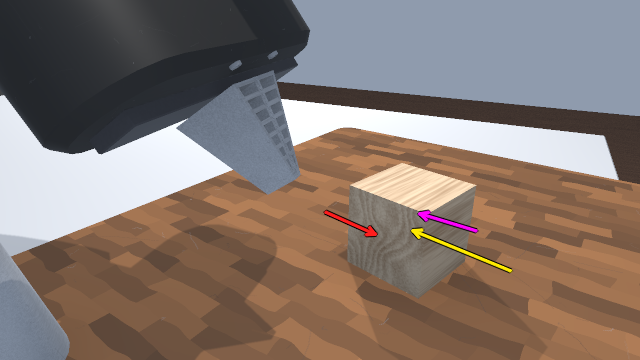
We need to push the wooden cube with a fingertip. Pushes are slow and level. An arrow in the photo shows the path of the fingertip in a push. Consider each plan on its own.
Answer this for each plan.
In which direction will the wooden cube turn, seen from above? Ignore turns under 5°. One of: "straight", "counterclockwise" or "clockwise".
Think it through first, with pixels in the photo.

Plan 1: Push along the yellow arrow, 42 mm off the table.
Center of mass: (409, 224)
Path: (510, 270) to (413, 230)
Looking along the push, its line passes 26 mm left of the center of mass.
Pushing on the left turns it clockwise.
Answer: clockwise

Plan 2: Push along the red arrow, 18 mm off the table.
Center of mass: (409, 224)
Path: (325, 212) to (375, 234)
Looking along the push, its line passes 11 mm right of the center of mass.
Pushing on the right turns it counterclockwise.
Answer: counterclockwise
